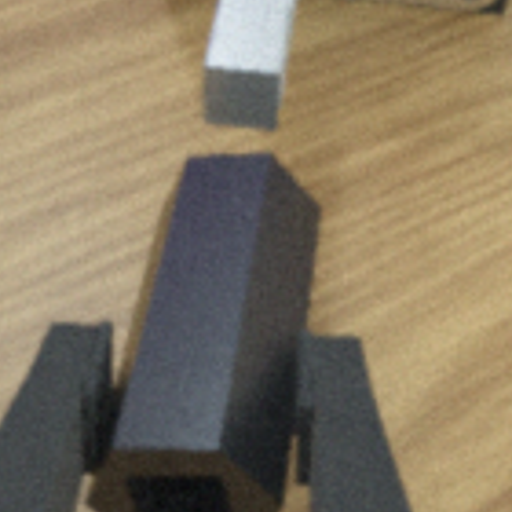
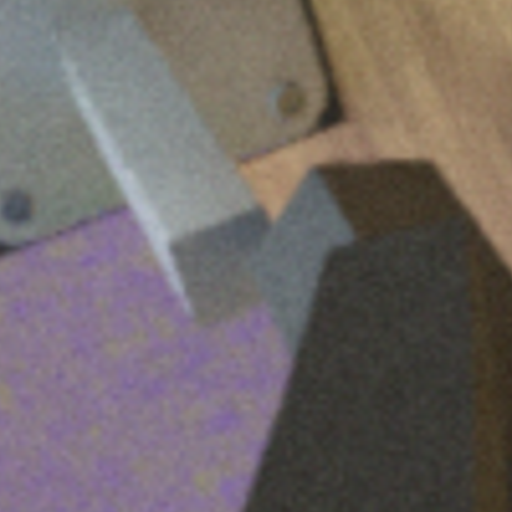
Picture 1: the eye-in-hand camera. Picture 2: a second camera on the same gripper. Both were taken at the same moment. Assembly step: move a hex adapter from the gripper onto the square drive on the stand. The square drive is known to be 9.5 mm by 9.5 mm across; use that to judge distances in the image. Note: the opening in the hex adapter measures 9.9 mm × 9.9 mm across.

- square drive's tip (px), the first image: (240, 98)
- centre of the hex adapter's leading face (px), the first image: (240, 209)
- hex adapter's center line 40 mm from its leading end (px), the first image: (190, 460)
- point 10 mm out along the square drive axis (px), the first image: (230, 152)
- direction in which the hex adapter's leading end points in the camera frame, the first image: [0.14, -0.67, 0.73]
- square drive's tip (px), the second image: (231, 268)
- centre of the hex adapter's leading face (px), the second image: (364, 254)
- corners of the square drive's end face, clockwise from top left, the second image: (165, 243), (265, 203), (295, 292), (197, 331)
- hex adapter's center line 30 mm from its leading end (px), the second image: (473, 439)
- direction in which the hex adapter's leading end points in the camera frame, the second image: [-0.30, -0.27, 0.91]
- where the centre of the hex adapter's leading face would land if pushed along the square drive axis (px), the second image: (332, 213)
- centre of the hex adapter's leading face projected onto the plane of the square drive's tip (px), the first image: (248, 161)

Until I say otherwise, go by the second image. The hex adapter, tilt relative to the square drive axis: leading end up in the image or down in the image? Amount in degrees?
up, 1°

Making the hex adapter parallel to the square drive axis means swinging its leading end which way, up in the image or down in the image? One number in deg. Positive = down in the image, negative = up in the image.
+1

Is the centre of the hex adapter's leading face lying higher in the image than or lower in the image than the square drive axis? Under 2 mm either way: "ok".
higher

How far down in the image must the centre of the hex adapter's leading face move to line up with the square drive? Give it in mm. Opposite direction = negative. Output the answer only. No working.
+4

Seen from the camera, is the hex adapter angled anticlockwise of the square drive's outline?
Yes

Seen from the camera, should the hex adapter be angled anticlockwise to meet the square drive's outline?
No

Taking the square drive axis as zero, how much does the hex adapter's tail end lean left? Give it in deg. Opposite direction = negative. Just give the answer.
+4

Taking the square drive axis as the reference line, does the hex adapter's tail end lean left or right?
left

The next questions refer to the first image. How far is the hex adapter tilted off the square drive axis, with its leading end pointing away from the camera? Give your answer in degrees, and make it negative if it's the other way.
+4

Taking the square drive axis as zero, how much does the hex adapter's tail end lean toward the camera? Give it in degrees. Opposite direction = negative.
+4
